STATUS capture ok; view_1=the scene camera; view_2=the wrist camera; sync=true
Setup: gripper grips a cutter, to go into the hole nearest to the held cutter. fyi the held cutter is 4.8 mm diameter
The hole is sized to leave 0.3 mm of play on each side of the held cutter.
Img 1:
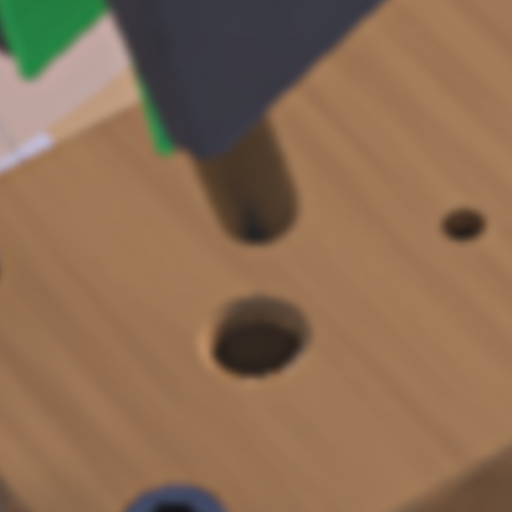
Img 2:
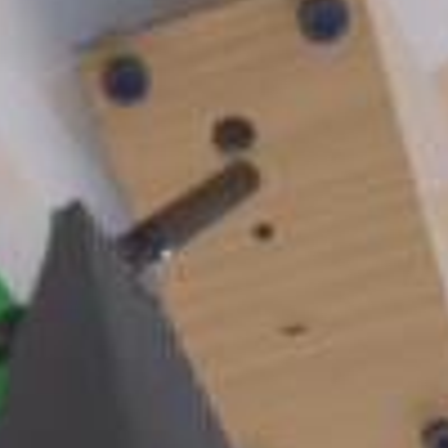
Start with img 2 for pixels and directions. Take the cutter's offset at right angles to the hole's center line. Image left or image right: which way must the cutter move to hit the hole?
Image left
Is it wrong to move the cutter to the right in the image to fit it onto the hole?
Yes
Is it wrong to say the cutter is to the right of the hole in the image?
No
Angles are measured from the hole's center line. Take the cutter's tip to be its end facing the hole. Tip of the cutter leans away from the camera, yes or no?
Yes
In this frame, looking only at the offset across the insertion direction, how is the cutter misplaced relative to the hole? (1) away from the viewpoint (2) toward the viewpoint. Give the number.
1
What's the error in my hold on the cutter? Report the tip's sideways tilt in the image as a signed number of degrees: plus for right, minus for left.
24°
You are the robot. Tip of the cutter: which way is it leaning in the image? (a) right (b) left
a
